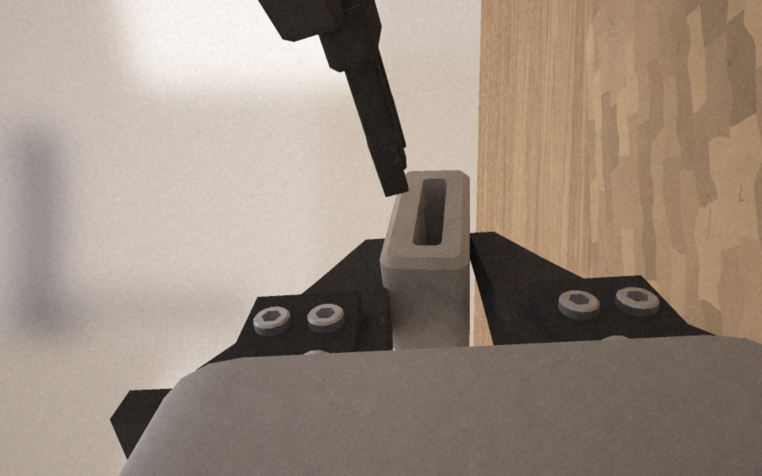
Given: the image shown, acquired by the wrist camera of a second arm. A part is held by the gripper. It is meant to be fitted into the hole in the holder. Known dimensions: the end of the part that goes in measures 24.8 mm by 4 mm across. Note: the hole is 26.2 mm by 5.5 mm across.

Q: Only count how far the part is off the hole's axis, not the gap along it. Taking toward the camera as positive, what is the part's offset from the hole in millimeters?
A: 4.8 mm
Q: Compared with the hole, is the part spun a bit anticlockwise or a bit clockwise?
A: anticlockwise
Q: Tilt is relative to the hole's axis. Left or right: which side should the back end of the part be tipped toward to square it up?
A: Right
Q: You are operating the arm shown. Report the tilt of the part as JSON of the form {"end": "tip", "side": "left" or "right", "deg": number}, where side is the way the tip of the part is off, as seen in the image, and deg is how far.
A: {"end": "tip", "side": "right", "deg": 11}
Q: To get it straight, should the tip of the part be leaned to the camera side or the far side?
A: Lean it 3° to the far side.
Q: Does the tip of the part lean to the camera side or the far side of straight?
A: It leans to the camera side, by 3°.
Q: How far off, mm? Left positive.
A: 6.1 mm
